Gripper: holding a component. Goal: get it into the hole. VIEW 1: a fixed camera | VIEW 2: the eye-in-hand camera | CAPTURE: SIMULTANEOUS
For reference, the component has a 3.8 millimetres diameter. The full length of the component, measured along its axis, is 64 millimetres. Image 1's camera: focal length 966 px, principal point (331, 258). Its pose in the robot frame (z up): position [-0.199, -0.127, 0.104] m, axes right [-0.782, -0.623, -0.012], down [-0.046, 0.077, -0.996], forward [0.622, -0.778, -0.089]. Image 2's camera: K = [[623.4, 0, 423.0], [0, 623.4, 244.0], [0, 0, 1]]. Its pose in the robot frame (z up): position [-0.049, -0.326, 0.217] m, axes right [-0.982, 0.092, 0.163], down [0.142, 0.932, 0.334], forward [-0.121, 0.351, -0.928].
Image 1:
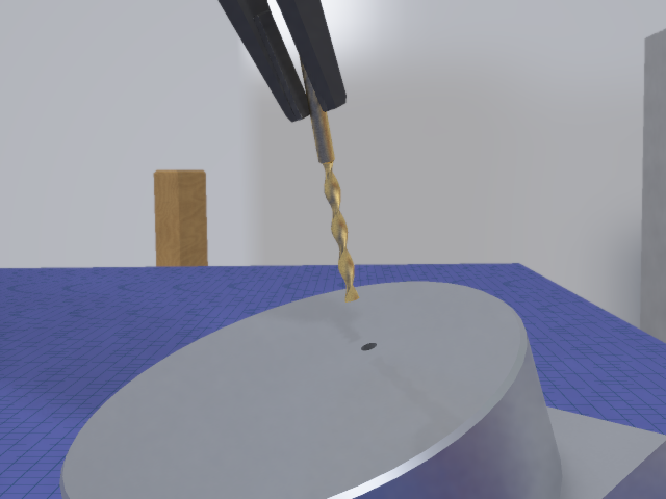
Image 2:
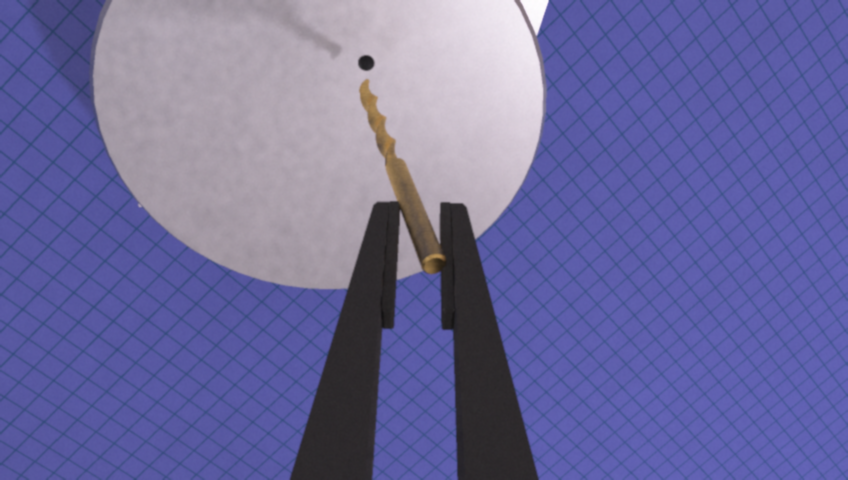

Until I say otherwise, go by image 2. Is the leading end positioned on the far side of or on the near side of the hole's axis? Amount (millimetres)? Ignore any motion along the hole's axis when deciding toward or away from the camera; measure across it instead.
0.3 mm to the near side

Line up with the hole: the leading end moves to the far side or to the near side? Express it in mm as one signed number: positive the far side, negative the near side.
+0.3

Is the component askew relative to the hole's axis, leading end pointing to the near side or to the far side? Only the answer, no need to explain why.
far side

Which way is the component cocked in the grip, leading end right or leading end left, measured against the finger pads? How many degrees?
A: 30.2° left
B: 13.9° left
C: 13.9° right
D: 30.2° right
B

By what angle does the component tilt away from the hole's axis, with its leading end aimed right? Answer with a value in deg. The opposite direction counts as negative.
-8.0

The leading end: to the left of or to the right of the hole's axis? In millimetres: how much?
0.8 mm left

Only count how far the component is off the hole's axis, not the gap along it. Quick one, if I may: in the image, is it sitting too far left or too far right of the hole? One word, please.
left
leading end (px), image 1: (352, 299)
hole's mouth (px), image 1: (368, 346)
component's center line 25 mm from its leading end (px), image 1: (334, 202)
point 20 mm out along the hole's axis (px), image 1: (344, 273)
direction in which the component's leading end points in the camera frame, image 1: [0.17, 0.92, 0.36]
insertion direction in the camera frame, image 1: [0.30, 0.91, 0.30]
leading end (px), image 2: (364, 86)
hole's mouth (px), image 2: (366, 63)
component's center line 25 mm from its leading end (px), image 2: (385, 139)
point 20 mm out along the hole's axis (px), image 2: (368, 102)
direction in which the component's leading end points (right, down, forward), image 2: [-0.23, -0.61, 0.76]
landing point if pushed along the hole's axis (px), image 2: (362, 61)
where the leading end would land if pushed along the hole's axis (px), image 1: (367, 346)
